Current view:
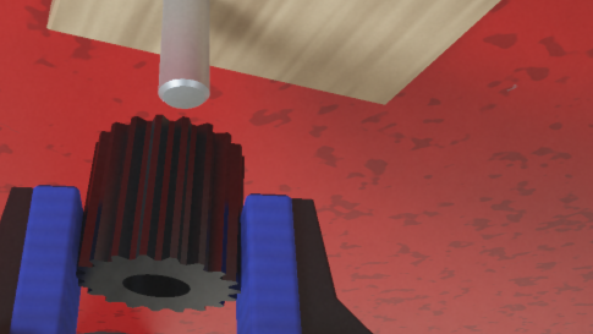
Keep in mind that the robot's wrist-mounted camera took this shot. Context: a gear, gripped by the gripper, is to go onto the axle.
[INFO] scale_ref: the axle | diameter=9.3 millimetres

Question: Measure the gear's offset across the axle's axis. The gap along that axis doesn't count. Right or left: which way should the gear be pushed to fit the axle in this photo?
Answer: It should be pushed to the right.
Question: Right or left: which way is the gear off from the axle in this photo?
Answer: It's off to the left.
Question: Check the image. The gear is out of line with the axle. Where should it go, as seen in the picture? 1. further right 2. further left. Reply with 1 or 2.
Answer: 1
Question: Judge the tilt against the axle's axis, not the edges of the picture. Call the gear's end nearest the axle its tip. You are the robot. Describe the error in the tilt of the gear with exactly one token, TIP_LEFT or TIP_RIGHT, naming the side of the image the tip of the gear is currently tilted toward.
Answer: TIP_RIGHT
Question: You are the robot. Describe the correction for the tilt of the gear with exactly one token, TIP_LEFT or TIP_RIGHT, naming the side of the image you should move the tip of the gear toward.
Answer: TIP_LEFT
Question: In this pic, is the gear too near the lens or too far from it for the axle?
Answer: Too near
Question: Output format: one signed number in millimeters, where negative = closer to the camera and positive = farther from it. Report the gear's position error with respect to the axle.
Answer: -2.2
